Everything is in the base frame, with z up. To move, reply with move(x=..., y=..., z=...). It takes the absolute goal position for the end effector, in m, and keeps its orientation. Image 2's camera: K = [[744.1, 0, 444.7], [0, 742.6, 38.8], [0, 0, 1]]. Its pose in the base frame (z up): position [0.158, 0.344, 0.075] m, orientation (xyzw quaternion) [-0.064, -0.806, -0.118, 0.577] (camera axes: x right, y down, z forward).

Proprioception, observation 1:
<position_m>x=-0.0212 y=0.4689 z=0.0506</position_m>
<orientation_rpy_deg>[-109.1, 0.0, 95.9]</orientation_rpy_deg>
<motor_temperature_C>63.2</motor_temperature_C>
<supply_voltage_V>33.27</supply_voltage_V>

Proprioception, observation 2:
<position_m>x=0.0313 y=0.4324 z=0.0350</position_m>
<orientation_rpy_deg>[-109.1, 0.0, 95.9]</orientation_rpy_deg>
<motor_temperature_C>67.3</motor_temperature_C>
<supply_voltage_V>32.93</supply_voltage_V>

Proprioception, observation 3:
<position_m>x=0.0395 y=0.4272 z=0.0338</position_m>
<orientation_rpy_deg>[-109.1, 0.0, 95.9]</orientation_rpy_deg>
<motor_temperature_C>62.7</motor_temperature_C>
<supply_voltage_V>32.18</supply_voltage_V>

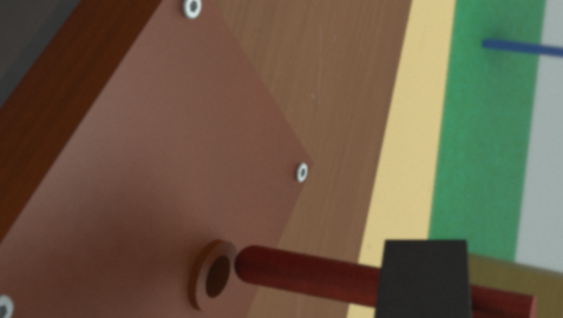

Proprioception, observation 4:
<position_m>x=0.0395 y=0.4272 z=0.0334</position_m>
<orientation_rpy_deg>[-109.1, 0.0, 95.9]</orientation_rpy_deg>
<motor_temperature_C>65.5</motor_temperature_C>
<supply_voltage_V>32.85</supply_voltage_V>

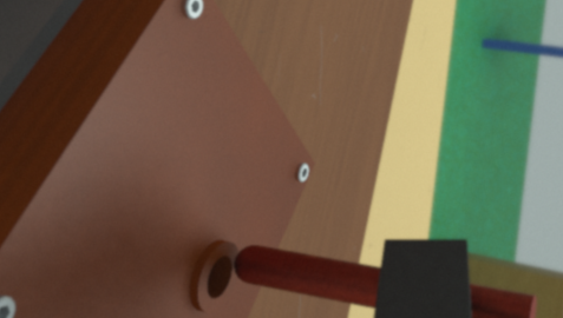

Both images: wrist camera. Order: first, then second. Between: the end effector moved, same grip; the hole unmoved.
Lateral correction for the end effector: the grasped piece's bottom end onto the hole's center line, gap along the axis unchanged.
move(x=0.0437, y=0.4286, z=0.0334)

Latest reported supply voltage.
32.85 V

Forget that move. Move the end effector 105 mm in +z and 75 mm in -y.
move(x=0.0395, y=0.3522, z=0.1384)
